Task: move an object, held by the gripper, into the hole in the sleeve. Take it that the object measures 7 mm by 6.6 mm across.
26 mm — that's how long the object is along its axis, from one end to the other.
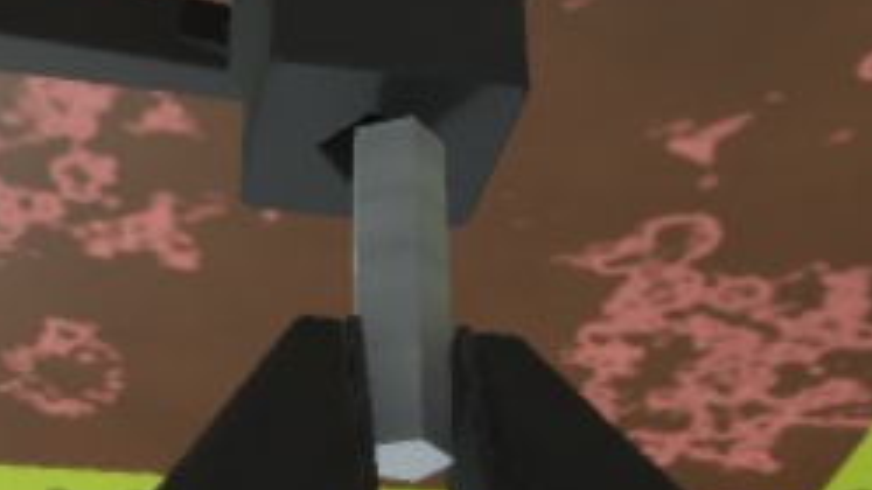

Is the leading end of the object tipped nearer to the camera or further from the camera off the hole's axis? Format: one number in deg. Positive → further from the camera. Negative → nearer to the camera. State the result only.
-3
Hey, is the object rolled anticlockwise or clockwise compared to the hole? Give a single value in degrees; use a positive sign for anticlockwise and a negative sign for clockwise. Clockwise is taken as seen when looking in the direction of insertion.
-26
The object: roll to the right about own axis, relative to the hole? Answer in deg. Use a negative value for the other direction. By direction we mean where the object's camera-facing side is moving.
26
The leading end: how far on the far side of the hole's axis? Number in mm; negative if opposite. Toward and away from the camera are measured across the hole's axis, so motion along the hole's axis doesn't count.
-3.7
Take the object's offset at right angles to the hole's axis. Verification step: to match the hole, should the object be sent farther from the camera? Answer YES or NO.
YES
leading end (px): (394, 144)
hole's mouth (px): (376, 151)
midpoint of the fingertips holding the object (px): (398, 357)
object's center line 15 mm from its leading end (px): (398, 319)
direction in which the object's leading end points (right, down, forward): [0.05, -0.91, 0.42]
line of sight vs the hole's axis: 52°
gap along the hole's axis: 2.3 mm
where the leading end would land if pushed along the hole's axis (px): (393, 120)
